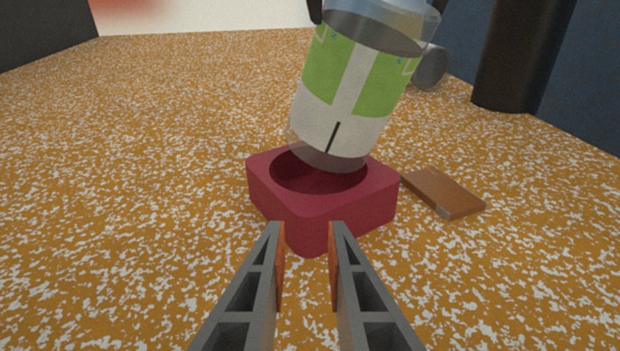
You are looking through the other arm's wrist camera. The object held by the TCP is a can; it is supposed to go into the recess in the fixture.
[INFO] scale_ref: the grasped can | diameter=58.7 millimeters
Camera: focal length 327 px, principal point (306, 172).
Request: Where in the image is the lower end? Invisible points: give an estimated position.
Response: (325, 145)
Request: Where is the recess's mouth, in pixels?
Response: (318, 166)
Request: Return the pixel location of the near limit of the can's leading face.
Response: (323, 170)
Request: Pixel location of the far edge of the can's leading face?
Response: (326, 124)
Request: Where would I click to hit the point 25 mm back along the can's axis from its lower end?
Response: (337, 114)
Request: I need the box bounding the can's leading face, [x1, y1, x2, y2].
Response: [286, 121, 362, 172]
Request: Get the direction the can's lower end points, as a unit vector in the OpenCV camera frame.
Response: [-0.29, 0.73, 0.62]
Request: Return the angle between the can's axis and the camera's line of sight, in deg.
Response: 57
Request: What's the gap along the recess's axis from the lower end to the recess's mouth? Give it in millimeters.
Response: 10 mm
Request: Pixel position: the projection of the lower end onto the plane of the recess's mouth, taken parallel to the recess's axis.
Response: (324, 158)
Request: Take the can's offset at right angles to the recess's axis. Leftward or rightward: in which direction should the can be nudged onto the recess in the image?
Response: Leftward
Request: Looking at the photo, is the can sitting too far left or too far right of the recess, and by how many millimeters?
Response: Too far right, 5 mm
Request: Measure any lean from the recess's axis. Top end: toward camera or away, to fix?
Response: away
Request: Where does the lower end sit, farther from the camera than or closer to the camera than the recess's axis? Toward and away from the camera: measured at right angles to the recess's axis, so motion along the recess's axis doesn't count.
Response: farther
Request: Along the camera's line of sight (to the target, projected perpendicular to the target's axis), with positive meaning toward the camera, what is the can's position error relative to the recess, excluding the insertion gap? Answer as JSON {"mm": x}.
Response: {"mm": -11}
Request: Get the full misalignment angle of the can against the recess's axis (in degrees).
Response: 20
